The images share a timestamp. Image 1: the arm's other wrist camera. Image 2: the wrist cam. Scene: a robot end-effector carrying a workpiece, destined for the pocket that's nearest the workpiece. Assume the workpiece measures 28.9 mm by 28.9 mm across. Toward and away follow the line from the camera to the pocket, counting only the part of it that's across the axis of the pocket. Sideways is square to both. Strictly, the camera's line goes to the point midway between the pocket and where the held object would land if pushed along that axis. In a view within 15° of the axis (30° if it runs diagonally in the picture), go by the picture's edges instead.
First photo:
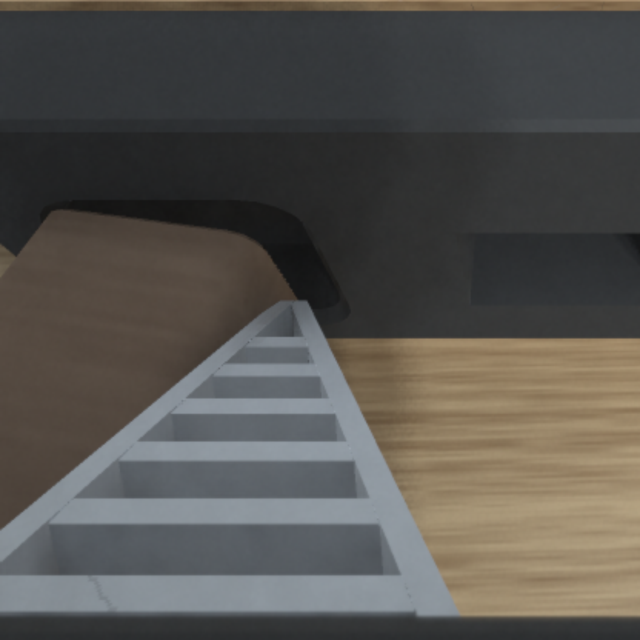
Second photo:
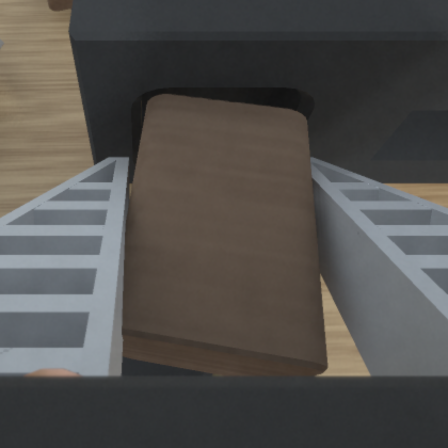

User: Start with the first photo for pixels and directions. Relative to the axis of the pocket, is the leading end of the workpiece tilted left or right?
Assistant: Right
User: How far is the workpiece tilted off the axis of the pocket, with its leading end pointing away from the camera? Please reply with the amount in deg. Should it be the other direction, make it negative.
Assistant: -5
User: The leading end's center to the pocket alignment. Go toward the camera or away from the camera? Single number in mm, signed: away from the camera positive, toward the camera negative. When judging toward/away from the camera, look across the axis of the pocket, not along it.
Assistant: 3
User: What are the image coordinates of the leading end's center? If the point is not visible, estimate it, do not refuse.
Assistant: [197, 275]
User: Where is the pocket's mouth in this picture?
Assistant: [212, 272]
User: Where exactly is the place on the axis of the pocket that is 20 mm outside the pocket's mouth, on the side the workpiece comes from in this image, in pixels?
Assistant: [160, 410]
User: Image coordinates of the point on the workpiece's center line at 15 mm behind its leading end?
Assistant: [139, 379]
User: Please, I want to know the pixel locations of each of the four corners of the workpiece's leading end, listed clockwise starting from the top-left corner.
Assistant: [45, 205], [255, 234], [319, 332], [153, 307]
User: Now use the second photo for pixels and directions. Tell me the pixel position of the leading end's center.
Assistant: [218, 139]
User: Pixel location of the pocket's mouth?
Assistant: [215, 137]
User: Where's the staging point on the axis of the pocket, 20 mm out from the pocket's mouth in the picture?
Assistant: [226, 233]
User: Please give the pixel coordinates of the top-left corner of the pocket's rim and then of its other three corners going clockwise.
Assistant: [141, 94], [310, 94], [272, 170], [141, 170]
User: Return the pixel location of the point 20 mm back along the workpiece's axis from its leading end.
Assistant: [212, 239]
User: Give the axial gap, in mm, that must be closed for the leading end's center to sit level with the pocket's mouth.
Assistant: 2 mm
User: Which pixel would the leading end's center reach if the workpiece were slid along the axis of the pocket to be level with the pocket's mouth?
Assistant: [216, 129]
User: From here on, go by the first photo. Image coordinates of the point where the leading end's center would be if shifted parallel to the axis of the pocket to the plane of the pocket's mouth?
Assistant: [202, 261]
